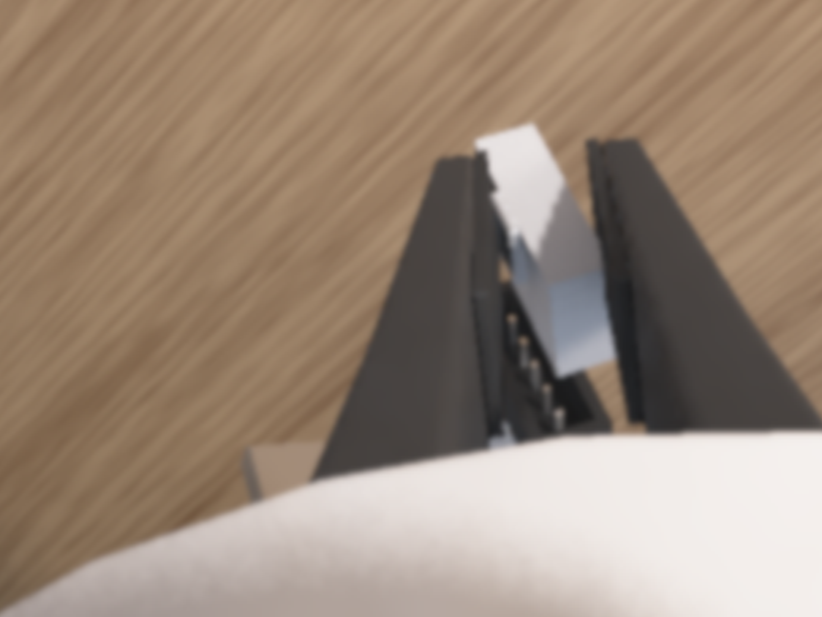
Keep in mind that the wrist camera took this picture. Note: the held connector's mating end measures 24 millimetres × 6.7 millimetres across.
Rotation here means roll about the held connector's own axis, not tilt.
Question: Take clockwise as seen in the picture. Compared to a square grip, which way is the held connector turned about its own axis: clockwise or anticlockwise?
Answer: Anticlockwise
